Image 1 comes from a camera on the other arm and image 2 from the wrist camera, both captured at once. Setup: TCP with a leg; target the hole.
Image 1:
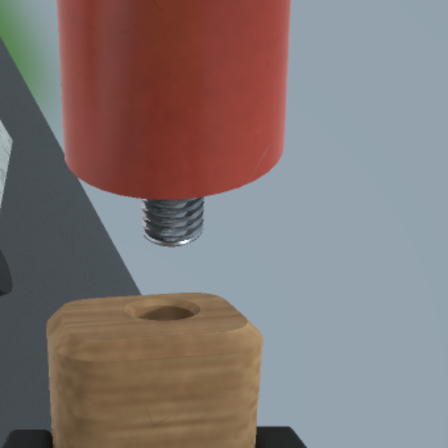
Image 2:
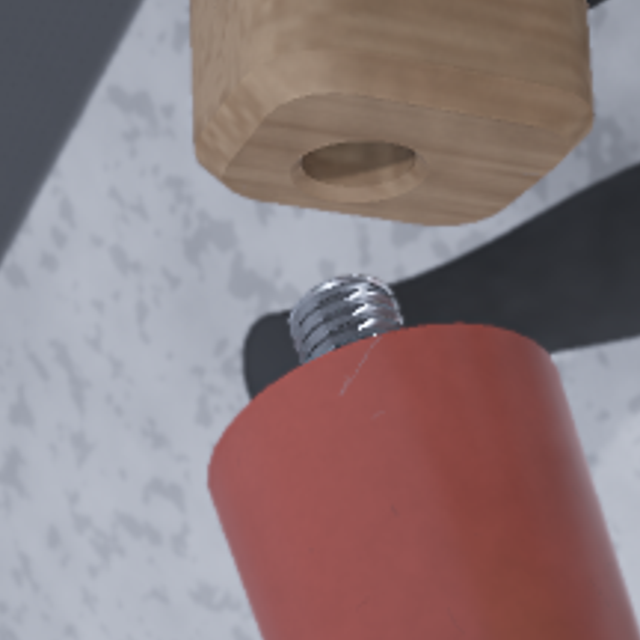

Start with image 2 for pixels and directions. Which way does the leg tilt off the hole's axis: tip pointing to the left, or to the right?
left
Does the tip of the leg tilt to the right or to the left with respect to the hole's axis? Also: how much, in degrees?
left, 14 degrees
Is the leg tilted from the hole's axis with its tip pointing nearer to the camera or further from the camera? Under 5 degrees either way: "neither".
further
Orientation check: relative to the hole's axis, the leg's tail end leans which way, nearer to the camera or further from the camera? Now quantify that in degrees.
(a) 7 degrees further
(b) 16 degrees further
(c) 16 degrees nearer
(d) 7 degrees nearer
c
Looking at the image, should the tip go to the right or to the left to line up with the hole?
right
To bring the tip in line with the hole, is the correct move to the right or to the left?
right
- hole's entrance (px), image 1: (162, 308)
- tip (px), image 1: (172, 231)
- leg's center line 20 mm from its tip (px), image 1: (172, 107)
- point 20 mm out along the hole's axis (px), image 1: (164, 183)
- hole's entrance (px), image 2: (359, 172)
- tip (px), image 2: (340, 307)
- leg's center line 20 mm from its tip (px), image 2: (403, 494)
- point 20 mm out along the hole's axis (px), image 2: (368, 386)
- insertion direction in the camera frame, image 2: [-0.04, -0.99, 0.14]
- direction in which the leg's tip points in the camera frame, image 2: [-0.27, -0.88, 0.39]
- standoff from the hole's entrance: 0.0124 m
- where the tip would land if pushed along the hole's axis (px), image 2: (334, 176)
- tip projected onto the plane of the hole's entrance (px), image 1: (170, 305)
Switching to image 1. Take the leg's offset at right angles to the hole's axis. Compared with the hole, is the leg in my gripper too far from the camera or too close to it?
It's too far from the camera.
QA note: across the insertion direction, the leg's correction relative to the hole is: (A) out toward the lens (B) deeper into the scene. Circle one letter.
A
